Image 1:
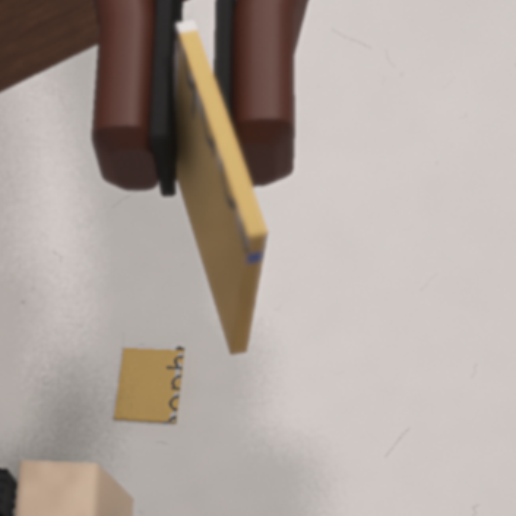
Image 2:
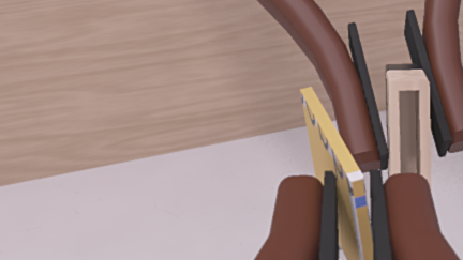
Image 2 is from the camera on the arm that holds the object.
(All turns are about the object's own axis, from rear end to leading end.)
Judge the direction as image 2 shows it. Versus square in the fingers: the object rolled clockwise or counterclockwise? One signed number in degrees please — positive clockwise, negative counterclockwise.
-6
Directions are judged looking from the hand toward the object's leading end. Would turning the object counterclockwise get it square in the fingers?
no
